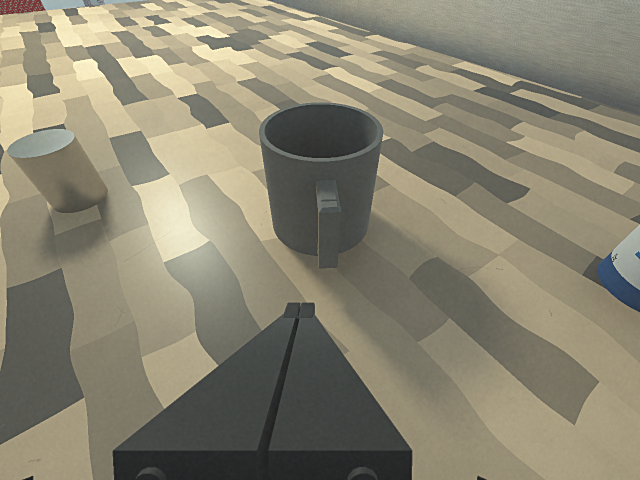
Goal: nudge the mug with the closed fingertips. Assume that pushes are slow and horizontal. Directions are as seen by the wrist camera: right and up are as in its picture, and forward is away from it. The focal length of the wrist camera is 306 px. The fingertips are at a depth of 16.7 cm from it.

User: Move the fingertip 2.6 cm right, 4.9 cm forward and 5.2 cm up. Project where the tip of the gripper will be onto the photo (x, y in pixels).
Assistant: [341, 223]

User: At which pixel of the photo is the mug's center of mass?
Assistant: [321, 191]

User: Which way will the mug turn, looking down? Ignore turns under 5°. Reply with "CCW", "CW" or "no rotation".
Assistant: CCW

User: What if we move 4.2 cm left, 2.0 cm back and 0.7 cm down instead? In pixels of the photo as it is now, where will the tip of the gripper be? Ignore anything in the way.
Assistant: [210, 336]

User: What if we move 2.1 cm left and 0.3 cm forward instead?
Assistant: [263, 311]

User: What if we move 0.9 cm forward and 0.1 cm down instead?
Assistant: [301, 310]
